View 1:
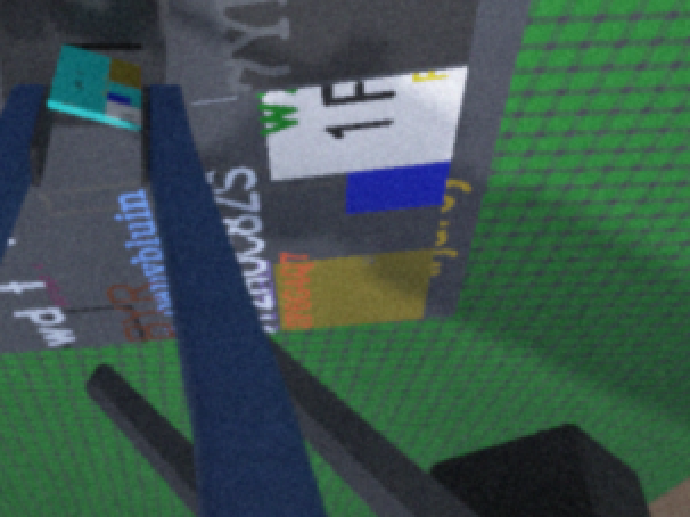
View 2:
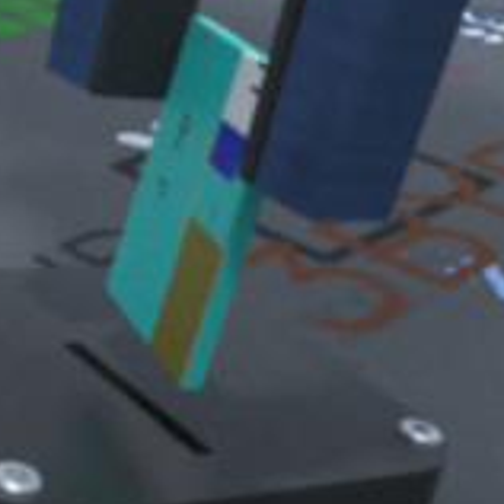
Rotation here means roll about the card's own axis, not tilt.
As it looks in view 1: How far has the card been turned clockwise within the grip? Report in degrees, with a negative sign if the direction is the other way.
17.8
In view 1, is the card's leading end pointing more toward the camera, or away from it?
away
